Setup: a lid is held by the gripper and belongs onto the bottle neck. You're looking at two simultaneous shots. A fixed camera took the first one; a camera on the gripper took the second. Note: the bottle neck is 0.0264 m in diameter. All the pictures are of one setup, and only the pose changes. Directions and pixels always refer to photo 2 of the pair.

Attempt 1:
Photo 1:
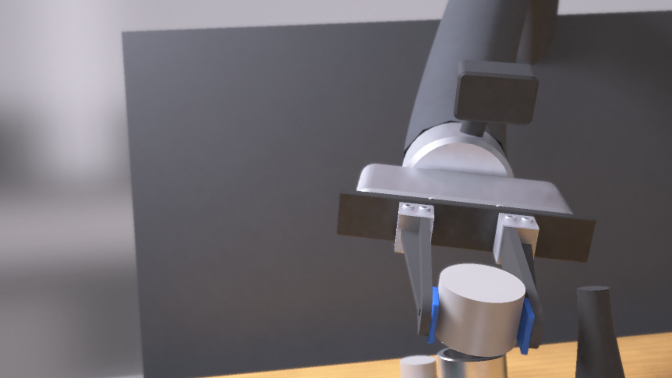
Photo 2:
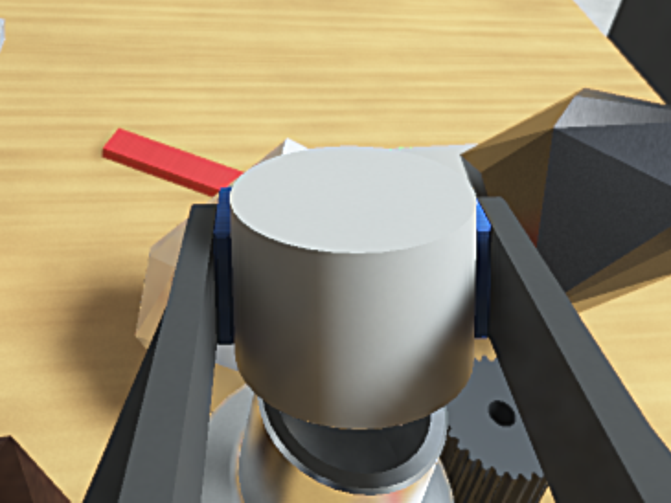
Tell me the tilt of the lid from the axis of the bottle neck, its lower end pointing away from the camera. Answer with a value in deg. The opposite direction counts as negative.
-15
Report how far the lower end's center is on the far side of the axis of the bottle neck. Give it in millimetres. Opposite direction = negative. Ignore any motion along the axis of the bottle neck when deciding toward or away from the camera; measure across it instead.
1
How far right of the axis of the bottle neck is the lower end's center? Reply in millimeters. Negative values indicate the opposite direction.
-2
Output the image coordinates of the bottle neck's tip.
[353, 393]
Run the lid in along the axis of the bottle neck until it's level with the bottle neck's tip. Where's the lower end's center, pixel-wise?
[342, 382]

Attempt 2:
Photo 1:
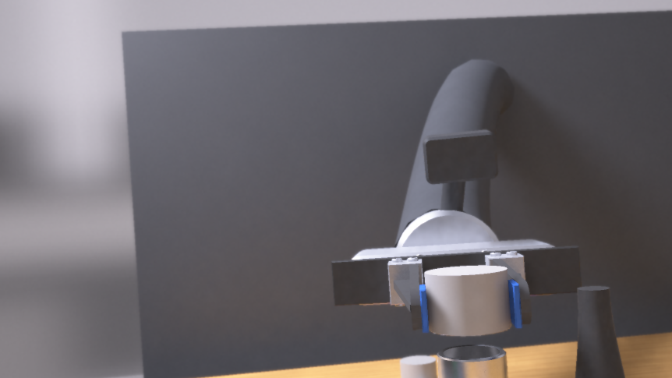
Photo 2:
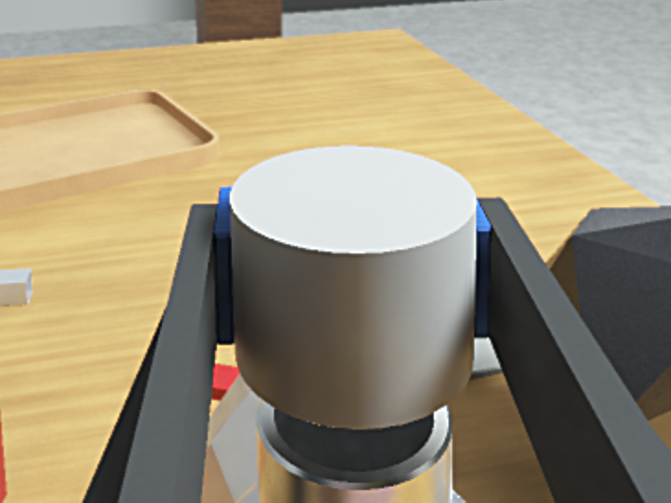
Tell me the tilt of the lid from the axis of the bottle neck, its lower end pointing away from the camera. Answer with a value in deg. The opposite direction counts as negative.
0
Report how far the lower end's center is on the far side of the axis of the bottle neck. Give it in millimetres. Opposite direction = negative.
0
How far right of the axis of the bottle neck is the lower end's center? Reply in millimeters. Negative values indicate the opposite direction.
0
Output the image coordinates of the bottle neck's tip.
[353, 412]
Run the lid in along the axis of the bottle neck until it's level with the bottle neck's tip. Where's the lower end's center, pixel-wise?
[353, 412]

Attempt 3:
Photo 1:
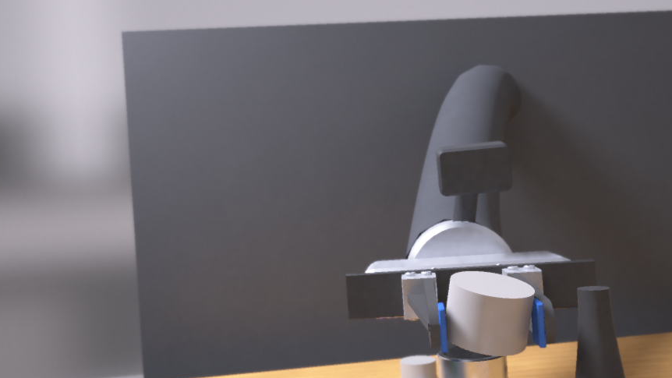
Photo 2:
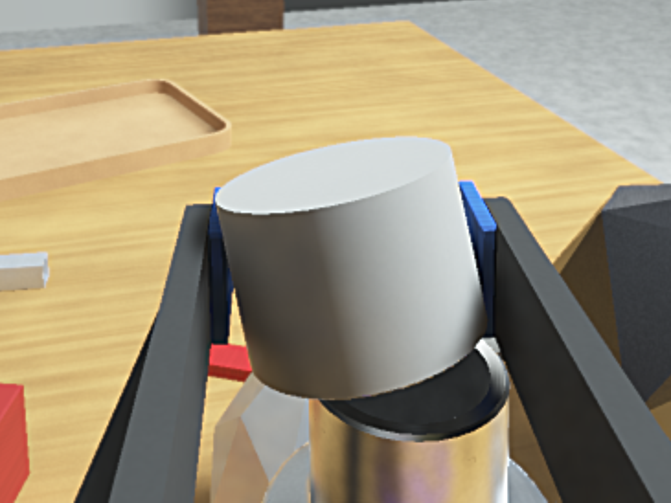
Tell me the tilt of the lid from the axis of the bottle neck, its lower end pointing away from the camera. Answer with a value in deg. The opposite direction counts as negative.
-9
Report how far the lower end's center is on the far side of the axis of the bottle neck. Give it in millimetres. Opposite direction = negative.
-1
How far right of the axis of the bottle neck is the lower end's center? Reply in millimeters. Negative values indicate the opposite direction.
-5
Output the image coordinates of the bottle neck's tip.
[407, 367]
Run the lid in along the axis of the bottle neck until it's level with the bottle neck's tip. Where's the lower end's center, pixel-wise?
[367, 369]

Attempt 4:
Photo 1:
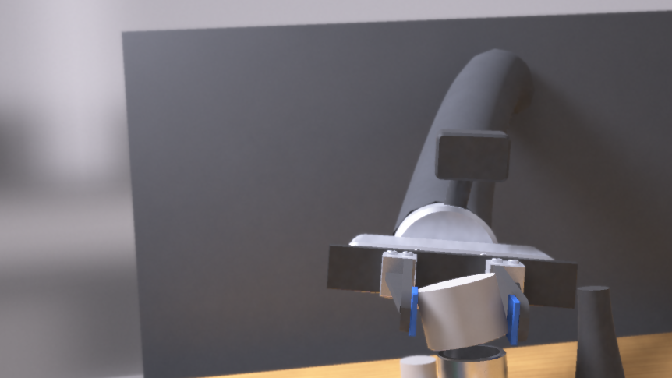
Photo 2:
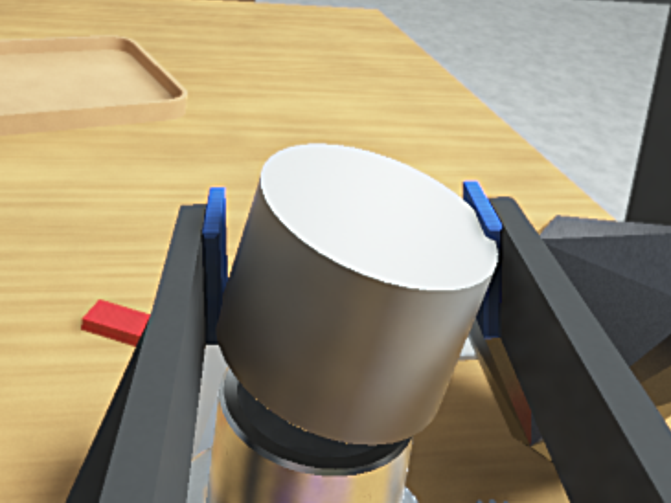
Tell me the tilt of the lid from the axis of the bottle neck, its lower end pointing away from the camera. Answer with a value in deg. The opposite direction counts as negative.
1
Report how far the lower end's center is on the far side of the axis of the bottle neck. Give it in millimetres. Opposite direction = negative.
2
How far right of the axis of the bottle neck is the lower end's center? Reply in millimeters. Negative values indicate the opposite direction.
1
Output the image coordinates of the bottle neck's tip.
[317, 395]
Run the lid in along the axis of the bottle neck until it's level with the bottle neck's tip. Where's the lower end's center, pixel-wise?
[323, 385]

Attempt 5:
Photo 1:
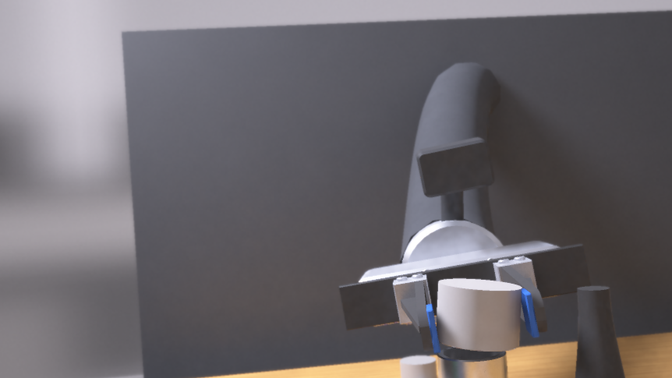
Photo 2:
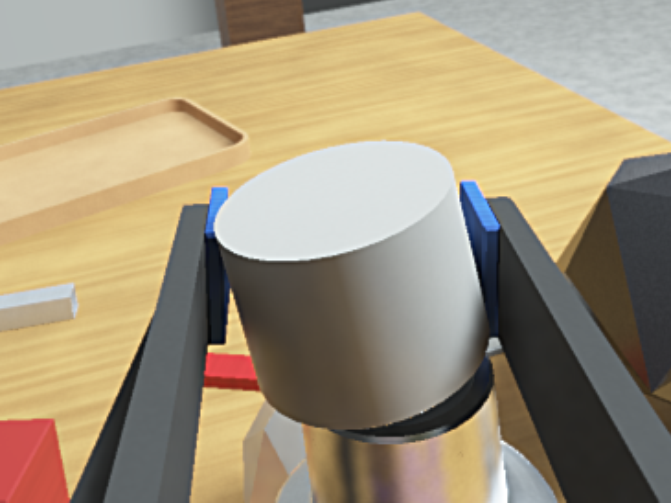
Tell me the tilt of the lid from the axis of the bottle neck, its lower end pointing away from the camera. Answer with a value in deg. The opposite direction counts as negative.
0
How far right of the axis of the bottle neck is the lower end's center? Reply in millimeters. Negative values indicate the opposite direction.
-2
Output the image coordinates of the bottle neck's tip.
[393, 369]
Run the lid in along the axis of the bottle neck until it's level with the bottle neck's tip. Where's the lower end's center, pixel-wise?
[375, 371]

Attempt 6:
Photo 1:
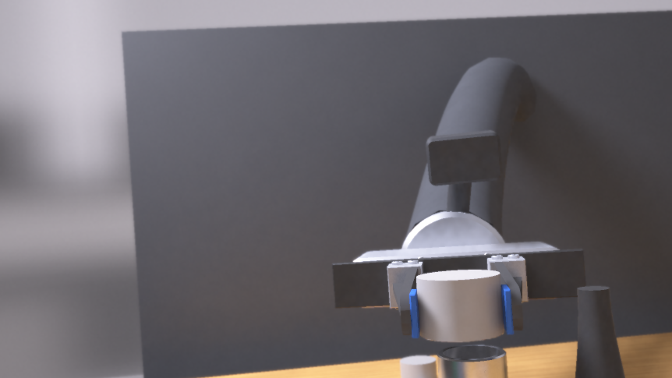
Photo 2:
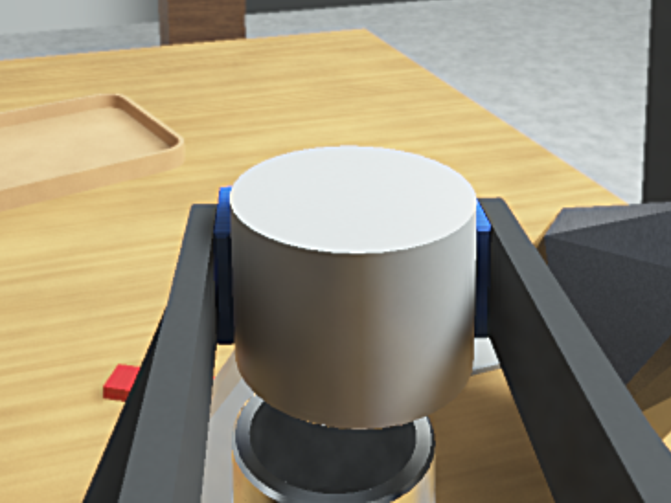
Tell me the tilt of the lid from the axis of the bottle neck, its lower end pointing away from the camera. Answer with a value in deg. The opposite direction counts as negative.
0
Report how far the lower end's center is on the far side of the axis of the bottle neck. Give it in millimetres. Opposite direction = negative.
5
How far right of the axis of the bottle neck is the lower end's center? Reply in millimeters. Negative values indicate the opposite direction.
3
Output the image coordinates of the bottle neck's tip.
[332, 429]
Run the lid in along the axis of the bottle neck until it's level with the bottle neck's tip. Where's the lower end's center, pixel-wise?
[353, 405]
